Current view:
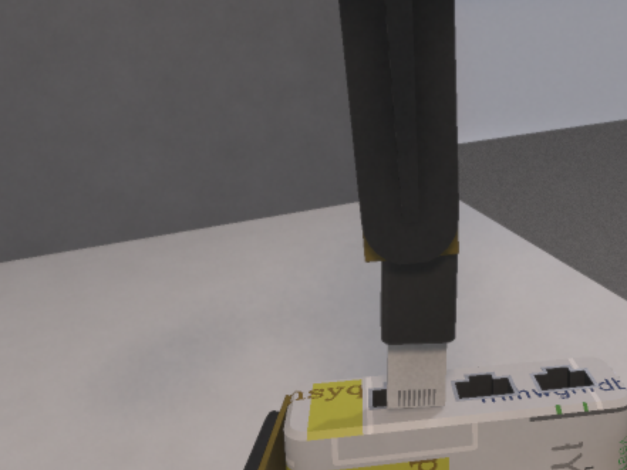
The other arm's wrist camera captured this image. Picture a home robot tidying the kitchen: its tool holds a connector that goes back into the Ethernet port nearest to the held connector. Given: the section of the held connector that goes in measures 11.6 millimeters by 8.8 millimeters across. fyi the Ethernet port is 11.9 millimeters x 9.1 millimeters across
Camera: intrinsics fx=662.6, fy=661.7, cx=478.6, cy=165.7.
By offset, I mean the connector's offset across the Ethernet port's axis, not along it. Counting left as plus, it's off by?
-2.9 mm
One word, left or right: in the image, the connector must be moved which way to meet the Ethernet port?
left
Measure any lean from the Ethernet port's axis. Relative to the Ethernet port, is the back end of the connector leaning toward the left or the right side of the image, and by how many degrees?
Toward the right side, 2.4 degrees
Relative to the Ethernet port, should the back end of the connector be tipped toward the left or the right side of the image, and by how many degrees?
Toward the left side, 2.4 degrees
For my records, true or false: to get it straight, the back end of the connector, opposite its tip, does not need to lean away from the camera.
True
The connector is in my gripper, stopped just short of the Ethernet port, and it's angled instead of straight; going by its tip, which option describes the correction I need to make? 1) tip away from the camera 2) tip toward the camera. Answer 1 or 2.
1
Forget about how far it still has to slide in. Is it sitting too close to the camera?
Yes
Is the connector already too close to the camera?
Yes
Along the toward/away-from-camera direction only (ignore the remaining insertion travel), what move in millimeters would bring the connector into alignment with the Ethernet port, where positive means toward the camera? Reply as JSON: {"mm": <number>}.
{"mm": -2.9}
